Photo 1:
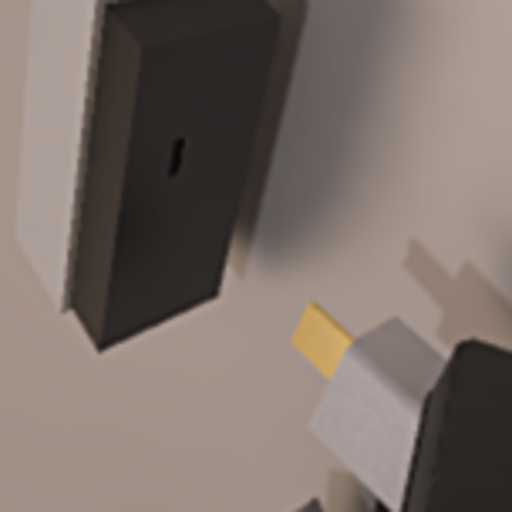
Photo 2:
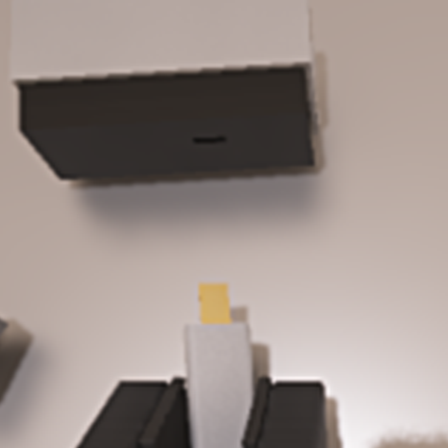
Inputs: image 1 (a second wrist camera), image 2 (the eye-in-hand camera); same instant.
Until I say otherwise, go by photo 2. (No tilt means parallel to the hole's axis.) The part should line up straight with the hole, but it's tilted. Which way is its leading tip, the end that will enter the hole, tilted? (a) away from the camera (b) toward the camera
b

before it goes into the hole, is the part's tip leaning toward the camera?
yes

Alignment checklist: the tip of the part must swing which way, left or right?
right

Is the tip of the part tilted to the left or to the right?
The tip is tilted to the left.

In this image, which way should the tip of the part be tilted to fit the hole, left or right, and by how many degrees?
Right, 2 degrees
